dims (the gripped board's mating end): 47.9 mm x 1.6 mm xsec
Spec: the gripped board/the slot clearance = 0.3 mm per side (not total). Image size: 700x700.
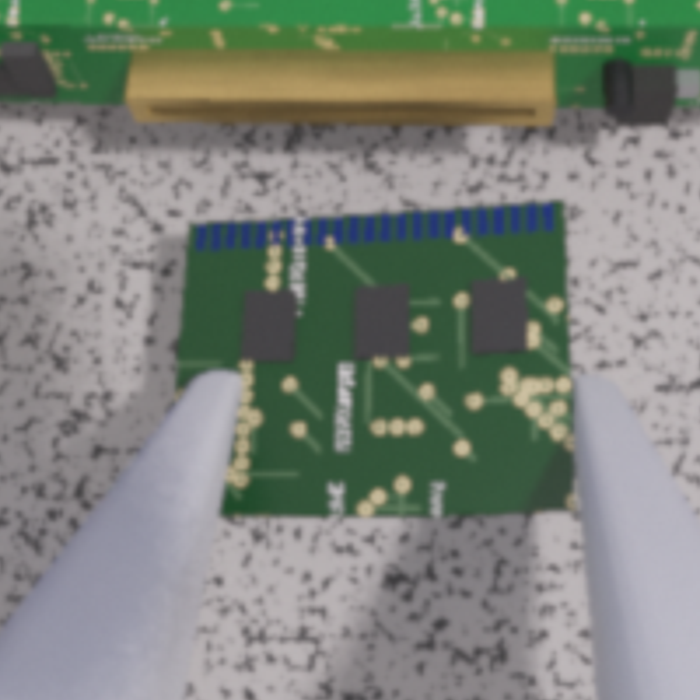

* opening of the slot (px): x=338, y=112
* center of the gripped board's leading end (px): x=371, y=214
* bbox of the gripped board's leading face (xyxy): [192, 198, 561, 225]
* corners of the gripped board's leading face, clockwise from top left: x=192, y=221, x=560, y=198, x=561, y=203, x=196, y=225
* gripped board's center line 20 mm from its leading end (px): x=367, y=369
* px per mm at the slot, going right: 8.1
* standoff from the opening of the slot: 11.1 mm
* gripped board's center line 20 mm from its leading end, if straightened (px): x=366, y=369
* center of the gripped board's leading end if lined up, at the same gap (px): x=334, y=195
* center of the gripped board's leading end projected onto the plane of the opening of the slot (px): x=374, y=134

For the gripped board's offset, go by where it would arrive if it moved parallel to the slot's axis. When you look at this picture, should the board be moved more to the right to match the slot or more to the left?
left

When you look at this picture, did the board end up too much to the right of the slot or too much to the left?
right

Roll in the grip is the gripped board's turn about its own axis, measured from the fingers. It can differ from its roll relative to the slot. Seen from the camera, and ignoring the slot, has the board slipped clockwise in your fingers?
No

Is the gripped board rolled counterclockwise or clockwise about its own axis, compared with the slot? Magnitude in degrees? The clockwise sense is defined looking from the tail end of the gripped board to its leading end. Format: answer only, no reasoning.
9.7 deg counterclockwise

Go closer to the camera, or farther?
Closer.

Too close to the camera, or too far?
Too far.
